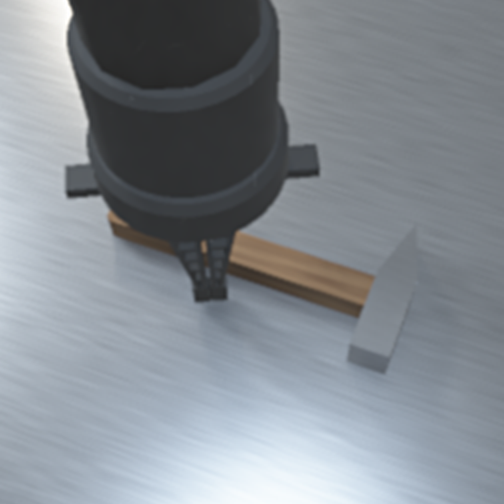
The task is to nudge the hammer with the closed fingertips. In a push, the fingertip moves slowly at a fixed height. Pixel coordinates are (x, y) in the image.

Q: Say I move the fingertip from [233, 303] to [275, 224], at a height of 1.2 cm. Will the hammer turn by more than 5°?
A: Yes
